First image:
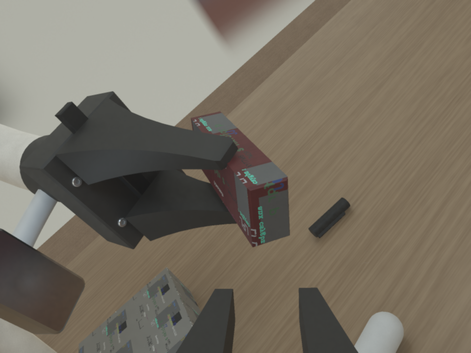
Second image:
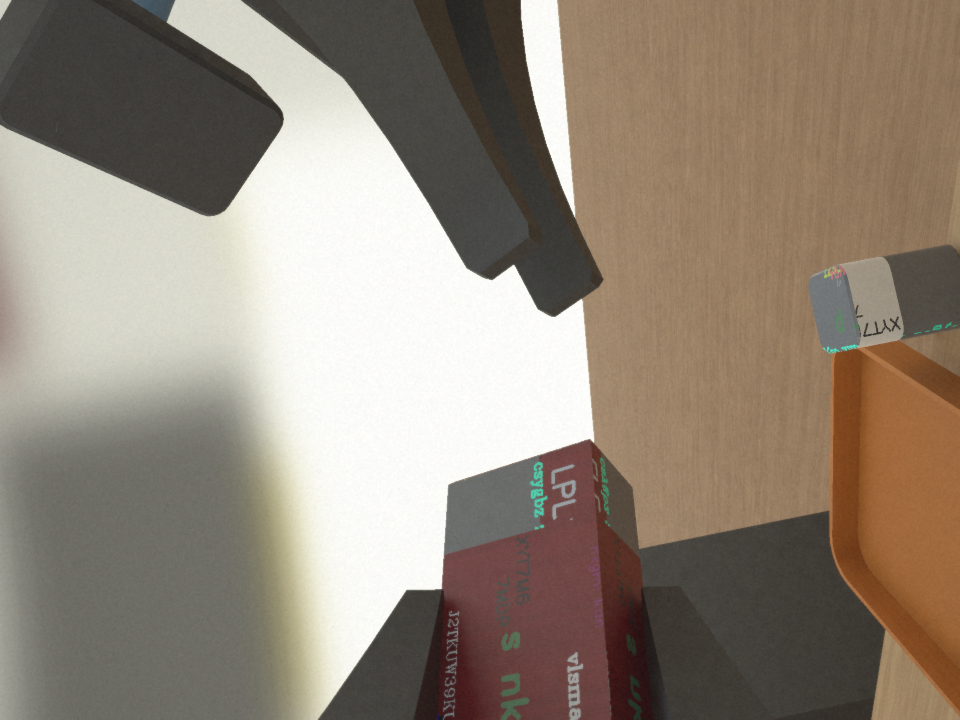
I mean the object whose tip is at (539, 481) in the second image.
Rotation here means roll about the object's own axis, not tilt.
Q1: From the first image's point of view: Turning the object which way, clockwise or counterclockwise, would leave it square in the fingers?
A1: Counterclockwise

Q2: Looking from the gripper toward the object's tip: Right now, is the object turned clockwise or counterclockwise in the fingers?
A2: Counterclockwise

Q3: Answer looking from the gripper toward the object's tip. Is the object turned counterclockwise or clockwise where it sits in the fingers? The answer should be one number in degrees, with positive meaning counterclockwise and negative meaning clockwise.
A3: 27

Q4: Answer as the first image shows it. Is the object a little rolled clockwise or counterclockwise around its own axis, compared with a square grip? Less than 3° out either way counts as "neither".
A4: Clockwise
